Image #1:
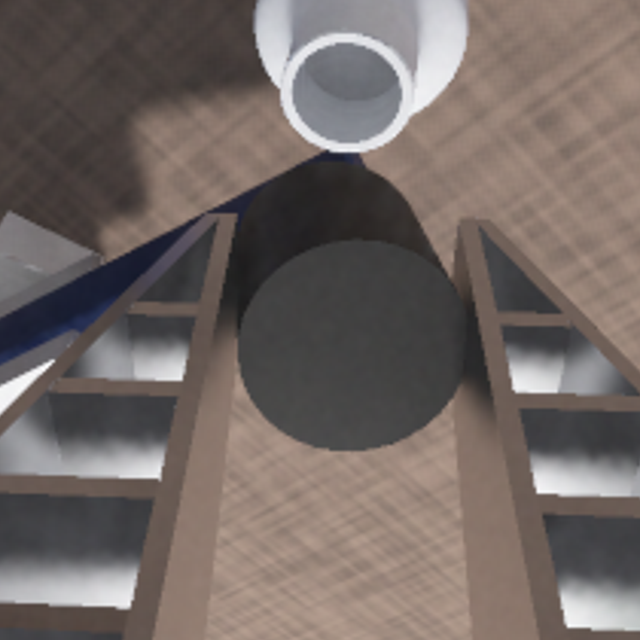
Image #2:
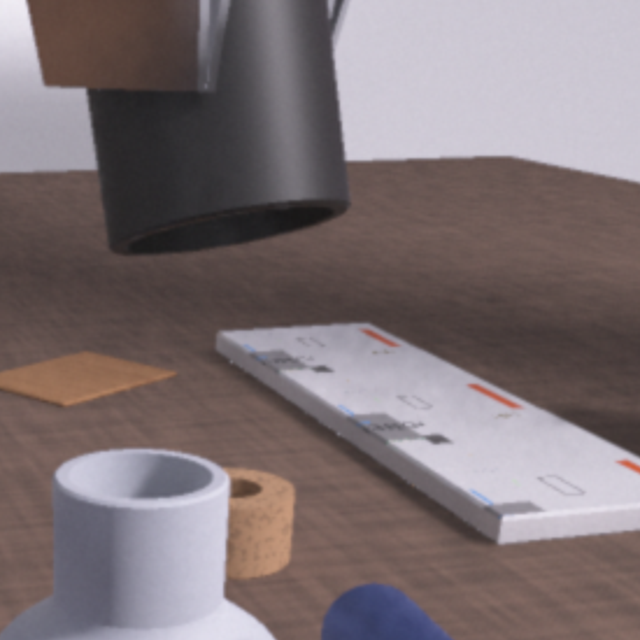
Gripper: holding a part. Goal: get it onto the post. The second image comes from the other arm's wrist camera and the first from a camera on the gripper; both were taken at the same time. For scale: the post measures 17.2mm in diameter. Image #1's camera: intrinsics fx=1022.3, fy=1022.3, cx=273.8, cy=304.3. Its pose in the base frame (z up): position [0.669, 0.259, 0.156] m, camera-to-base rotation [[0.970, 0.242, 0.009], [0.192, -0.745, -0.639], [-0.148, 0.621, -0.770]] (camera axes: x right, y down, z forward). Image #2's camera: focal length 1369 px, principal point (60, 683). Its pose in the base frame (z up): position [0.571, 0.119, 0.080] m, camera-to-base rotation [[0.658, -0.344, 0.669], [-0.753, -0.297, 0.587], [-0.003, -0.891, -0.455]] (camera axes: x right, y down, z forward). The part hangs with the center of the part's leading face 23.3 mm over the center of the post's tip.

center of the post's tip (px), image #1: (346, 94)
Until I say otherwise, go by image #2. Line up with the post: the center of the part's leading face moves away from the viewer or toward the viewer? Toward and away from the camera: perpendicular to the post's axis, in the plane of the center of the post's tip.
away
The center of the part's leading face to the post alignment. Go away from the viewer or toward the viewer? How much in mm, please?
away, 3 mm
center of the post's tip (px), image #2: (140, 474)
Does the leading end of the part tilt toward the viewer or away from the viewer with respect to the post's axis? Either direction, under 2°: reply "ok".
toward
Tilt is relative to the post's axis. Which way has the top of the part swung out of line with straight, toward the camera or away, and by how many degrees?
Away from the camera, 17°
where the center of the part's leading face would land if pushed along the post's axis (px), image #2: (215, 486)
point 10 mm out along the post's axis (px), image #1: (338, 133)
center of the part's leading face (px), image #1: (328, 251)
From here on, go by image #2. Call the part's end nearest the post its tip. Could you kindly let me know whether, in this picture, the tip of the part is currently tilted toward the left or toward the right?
The tip is tilted toward the right.
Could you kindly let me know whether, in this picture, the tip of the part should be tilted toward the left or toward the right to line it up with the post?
The tip should be tilted toward the left.
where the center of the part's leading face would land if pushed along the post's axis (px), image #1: (347, 148)
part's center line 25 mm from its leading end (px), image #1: (352, 343)
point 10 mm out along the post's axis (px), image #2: (143, 372)
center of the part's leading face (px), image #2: (228, 231)
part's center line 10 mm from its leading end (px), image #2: (213, 112)
